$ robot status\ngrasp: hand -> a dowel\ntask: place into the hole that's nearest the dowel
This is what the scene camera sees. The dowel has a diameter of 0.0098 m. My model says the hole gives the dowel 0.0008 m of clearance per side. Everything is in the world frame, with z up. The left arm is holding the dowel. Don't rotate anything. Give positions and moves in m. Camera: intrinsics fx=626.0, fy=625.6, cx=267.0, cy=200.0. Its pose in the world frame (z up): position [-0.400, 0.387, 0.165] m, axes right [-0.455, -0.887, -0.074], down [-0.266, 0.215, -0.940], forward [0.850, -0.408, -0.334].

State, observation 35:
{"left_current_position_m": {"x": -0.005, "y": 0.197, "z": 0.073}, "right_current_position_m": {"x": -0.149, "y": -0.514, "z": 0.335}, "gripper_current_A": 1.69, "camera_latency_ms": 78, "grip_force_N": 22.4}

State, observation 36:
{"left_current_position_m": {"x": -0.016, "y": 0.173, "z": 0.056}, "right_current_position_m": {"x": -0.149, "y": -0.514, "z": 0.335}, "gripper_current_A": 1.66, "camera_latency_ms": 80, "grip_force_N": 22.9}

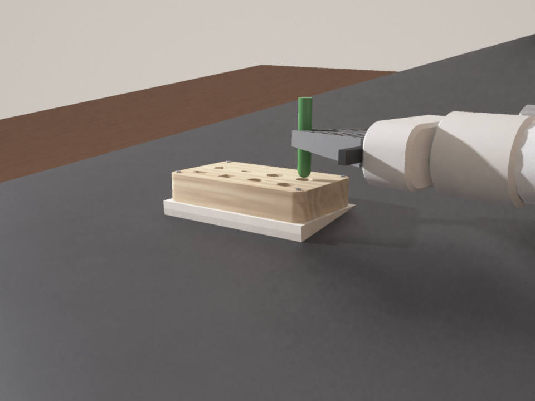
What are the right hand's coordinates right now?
{"x": -0.149, "y": -0.514, "z": 0.335}
